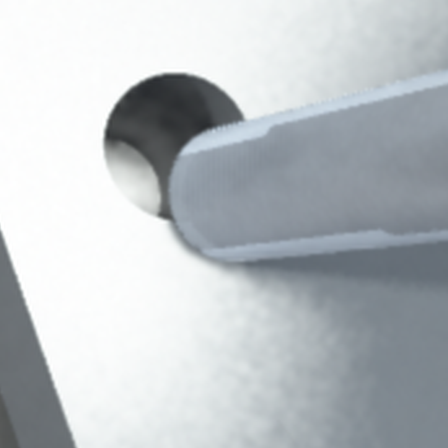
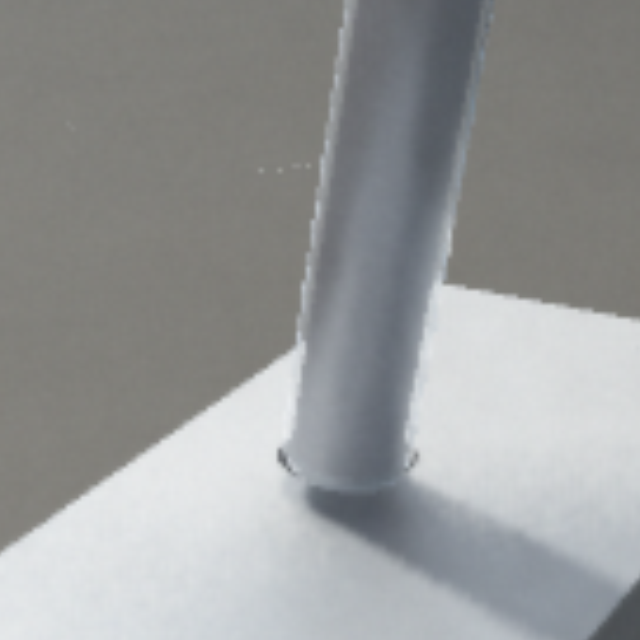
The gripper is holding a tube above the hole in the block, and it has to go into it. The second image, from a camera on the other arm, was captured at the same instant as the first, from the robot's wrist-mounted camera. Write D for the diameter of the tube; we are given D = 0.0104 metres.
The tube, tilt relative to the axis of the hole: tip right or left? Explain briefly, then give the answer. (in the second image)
Tip at x=344, y=459
30 mm back along its center line: x=399, y=122
If it were straight, that would be at x=349, y=97
The difference has a component of 50.3 px right
At about 13.54 px/mm, that's 50.3 / 13.54 = 3.7 mm
Its rear end leans asin(3.7 / 30) = 7° that way, so its tip points left
=> Left
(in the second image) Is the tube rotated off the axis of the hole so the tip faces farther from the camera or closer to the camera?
Farther
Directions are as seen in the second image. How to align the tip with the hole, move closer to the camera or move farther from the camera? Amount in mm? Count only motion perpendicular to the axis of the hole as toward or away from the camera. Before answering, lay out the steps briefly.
Tip at x=344, y=459, hole at x=347, y=455
Gap along the axis ≈ 2.0 mm
Pushed straight in, it lands at x=344, y=482
Its miss has a component of 27.4 px closer to the camera
Scale that way ≈ 5.28 px/mm
Offset = 27.4 / 5.28 = 5.2 mm
=> Farther, 5.2 mm
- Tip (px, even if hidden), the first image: x=228, y=194
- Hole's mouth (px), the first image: x=178, y=146
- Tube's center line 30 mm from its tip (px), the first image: x=403, y=164
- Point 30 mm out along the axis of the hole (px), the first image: x=257, y=95
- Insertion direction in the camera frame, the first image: [-0.32, 0.01, 0.95]
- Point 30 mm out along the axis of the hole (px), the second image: x=352, y=104
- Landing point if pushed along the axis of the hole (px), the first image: x=223, y=197
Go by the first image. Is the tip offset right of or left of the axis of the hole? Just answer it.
Right
